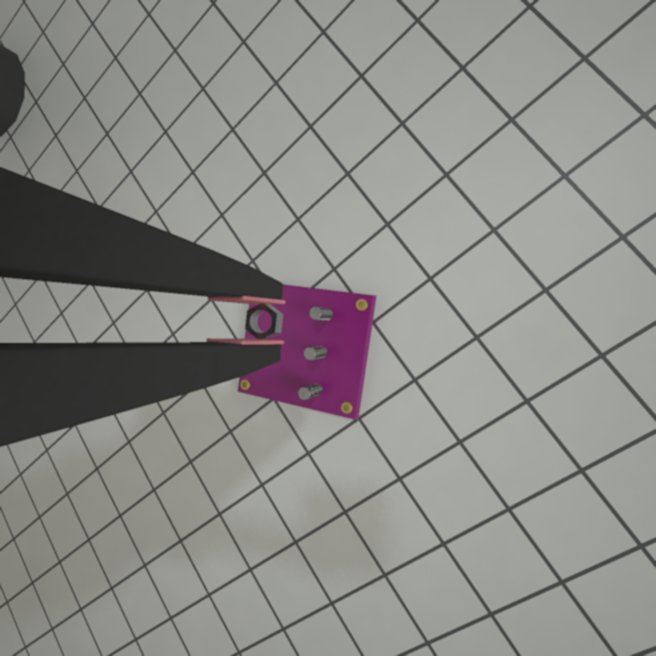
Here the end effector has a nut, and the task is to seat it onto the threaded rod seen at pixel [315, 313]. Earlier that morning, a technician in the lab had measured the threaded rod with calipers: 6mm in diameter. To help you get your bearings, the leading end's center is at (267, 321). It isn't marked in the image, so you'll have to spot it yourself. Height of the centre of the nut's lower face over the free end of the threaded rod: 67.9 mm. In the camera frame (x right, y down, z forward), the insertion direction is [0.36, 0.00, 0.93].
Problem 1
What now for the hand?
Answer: Swing the nut's rear end 6 deg to the far side, pivoting on its leading end. Shift the nut 4.8 mm toward the top of the picture and 12.6 mm to the far side. Then slide it straight on.
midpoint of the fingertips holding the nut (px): (266, 321)
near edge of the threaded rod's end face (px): (320, 313)
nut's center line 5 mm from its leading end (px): (260, 321)
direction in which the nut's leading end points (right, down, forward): [0.27, 0.01, 0.96]
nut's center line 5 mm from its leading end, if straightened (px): (259, 321)
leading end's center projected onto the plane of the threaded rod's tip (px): (339, 325)
